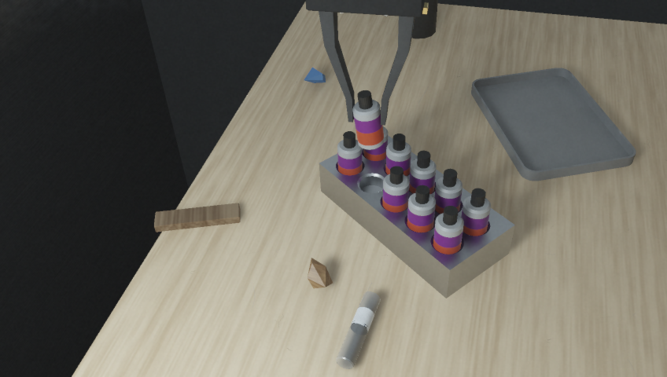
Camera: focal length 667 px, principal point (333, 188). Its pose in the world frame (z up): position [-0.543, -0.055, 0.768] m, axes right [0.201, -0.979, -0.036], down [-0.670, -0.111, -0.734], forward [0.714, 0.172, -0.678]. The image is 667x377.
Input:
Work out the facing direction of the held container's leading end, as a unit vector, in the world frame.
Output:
[0.00, -0.12, -0.99]
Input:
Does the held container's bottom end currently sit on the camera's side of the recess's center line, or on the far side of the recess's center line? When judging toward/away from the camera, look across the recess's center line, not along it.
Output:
Camera's side
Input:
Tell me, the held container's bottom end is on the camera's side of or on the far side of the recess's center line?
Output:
Camera's side
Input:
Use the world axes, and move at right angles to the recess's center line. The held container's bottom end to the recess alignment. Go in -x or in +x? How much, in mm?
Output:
+x, 5.4 mm
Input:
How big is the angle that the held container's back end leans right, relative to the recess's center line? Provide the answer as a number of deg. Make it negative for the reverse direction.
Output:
-7
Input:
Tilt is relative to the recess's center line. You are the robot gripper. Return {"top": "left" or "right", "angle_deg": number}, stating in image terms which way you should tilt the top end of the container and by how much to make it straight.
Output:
{"top": "right", "angle_deg": 7}
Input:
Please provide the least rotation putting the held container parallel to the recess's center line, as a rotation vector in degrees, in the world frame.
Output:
[7, 0, 0]
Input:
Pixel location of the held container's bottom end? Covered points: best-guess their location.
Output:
(371, 142)
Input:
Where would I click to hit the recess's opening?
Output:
(372, 183)
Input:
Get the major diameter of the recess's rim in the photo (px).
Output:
26 px
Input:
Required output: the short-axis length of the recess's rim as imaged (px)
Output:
17 px
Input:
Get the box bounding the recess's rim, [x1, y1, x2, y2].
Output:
[359, 174, 385, 191]
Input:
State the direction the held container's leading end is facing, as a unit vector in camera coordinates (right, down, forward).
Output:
[0.15, 0.74, 0.66]
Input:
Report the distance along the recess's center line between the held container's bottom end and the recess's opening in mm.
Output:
54.8 mm
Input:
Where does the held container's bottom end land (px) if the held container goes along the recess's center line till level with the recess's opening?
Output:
(371, 186)
